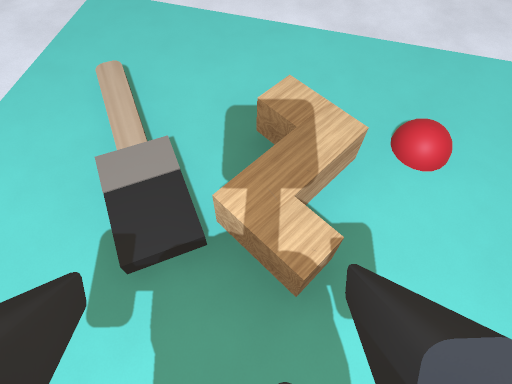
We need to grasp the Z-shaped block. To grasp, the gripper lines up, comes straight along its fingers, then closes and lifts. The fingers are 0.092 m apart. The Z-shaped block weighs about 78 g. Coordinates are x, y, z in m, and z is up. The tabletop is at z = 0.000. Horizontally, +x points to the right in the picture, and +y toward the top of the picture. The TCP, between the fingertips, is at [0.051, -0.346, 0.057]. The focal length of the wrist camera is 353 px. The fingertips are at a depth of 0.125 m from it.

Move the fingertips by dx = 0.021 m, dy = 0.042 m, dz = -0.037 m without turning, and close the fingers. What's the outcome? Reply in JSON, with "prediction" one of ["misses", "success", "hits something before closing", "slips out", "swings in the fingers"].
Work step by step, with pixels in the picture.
Open fingertips: [177, 226] and [359, 221]
Their height above the table: 0.020 m
Way in: clear.
The fingers overlap it by 0.023 m from their tips.
Width at the pads: 0.048 m
Once gripped, the pads press on it head-on.
Weight: about 78 g
Center of mass: [292, 174]
The pads can hold that.
Answer: {"prediction": "success"}

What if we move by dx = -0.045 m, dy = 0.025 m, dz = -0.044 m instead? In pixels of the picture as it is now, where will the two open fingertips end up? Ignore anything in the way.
[41, 261] and [229, 256]

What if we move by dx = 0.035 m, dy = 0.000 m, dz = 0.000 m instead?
[186, 289] and [444, 281]

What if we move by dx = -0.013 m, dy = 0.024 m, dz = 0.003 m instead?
[60, 222] and [305, 216]

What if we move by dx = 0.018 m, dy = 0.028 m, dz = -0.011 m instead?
[154, 229] and [373, 223]
